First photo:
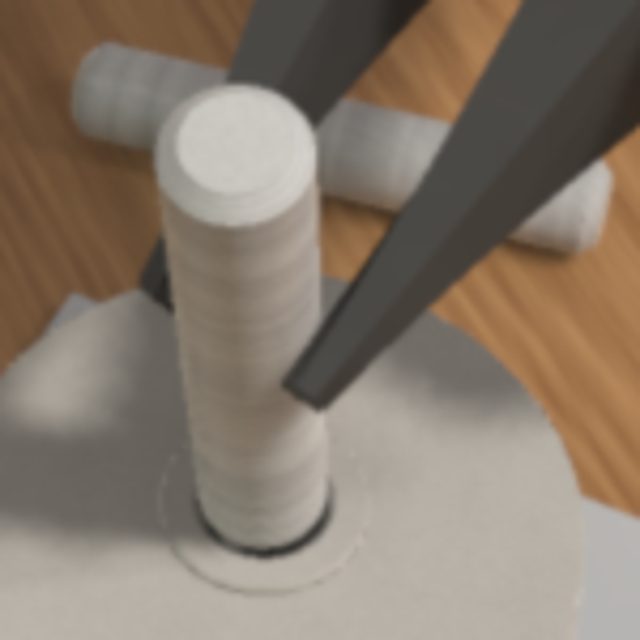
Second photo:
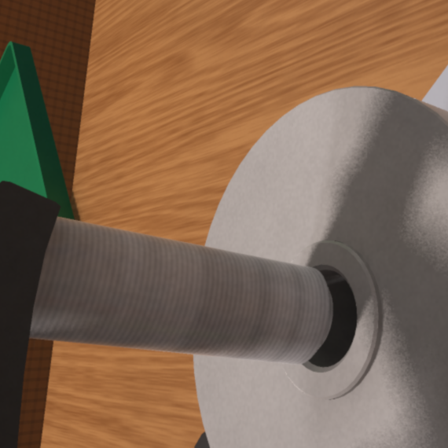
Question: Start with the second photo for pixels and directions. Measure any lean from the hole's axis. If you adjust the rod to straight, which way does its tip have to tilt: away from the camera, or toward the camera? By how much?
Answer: Away from the camera, 10 degrees
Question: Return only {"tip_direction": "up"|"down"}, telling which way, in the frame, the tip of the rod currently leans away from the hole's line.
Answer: {"tip_direction": "down"}
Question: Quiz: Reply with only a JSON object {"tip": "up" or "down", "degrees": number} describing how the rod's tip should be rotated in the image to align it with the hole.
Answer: {"tip": "up", "degrees": 6}
